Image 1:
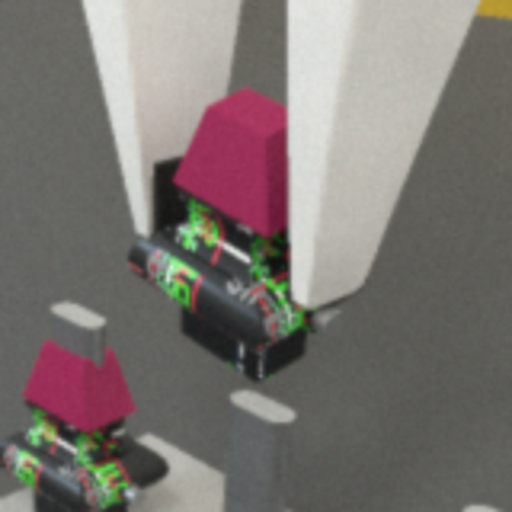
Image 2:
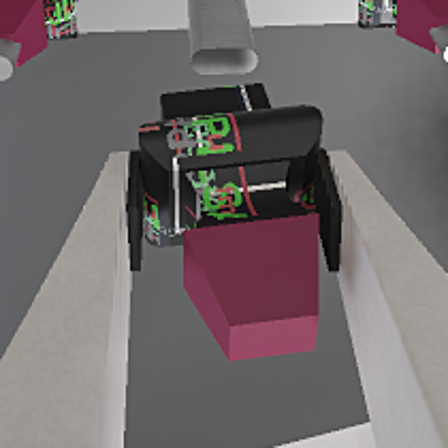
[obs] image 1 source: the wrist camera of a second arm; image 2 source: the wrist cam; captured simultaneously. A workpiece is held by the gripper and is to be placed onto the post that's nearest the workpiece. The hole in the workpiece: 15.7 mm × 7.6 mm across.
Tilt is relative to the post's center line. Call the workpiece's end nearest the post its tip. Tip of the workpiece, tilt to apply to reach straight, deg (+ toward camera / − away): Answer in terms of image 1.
13°
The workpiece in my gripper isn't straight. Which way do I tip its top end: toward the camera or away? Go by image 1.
Away from the camera.
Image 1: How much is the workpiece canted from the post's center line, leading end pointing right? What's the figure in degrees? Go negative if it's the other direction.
1
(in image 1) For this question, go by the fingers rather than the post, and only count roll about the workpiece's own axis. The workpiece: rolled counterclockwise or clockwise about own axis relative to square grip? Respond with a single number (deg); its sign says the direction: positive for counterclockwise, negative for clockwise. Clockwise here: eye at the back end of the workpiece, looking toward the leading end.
-1
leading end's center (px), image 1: (242, 343)
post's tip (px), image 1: (262, 406)
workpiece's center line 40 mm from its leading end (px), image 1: (254, 144)
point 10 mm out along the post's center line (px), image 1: (266, 358)
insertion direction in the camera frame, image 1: [-0.03, 0.82, 0.58]
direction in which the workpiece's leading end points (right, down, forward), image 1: [0.00, 0.67, 0.75]
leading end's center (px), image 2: (211, 110)
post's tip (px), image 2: (223, 61)
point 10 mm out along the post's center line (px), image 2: (227, 87)
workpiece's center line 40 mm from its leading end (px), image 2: (263, 301)
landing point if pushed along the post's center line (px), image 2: (208, 75)
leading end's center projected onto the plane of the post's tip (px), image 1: (237, 405)
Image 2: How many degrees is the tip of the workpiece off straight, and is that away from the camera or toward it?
11°, toward the camera
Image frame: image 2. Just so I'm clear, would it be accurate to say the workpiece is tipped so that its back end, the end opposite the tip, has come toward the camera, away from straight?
No
